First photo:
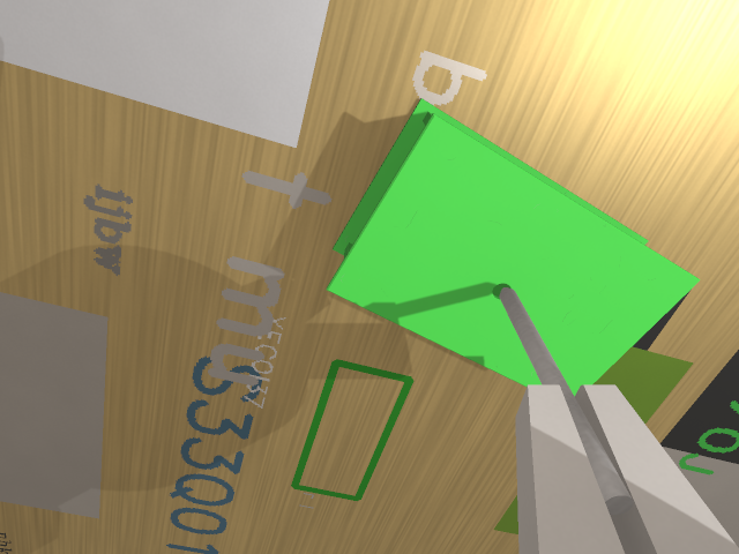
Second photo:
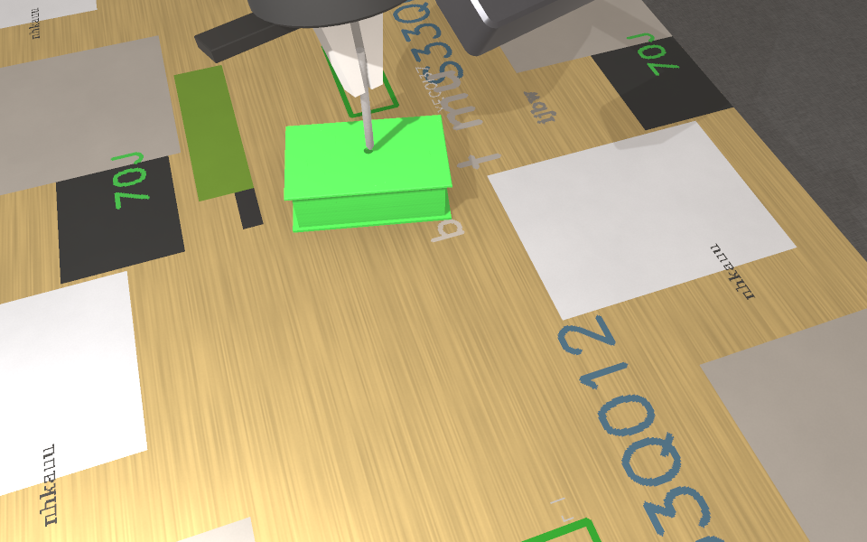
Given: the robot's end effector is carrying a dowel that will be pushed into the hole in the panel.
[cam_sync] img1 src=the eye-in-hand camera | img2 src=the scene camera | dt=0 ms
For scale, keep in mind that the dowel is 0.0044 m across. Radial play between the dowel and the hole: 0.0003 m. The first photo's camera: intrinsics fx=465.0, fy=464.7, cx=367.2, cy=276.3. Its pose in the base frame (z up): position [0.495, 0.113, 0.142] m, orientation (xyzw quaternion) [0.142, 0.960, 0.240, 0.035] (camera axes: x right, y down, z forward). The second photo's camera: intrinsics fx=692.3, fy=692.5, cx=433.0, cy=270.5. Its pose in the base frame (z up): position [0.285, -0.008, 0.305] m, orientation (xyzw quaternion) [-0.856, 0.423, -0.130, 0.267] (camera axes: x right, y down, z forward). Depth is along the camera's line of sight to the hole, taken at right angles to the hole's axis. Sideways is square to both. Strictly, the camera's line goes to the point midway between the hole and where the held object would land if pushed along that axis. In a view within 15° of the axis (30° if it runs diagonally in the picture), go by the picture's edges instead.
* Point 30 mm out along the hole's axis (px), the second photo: (363, 108)
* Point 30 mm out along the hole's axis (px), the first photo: (536, 358)
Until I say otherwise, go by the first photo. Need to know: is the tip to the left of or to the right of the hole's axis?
Right
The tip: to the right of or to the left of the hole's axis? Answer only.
Right
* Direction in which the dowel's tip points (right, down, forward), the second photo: [0.00, 0.57, 0.82]
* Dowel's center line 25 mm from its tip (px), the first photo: (534, 345)
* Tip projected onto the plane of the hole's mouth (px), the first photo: (502, 285)
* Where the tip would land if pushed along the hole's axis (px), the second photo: (370, 152)
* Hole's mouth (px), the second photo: (368, 150)
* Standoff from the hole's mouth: 3.0 mm
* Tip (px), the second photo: (370, 148)
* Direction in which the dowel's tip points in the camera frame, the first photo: [0.00, -0.47, 0.88]
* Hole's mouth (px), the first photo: (501, 291)
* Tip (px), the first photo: (505, 290)
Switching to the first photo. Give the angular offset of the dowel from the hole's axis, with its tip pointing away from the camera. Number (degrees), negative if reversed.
0.0
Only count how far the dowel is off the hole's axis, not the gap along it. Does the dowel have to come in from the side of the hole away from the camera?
No
